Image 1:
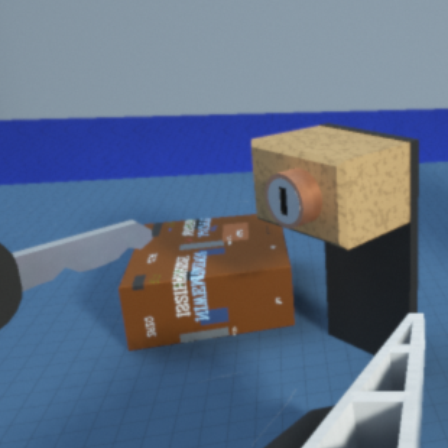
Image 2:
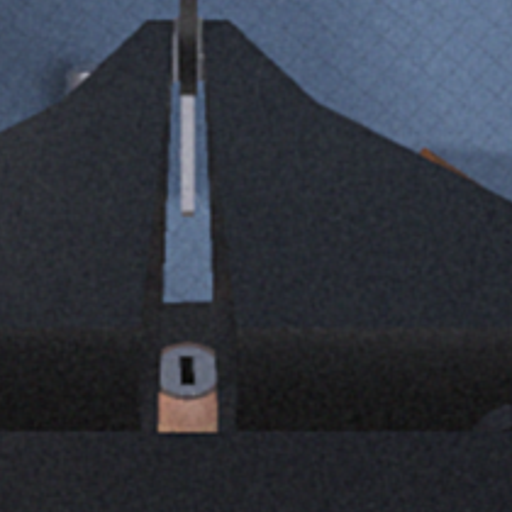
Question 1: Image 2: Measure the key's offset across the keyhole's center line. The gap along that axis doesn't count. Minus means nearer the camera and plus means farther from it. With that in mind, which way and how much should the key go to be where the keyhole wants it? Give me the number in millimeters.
+2.8 mm
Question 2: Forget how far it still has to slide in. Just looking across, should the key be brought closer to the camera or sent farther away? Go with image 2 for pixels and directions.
farther away
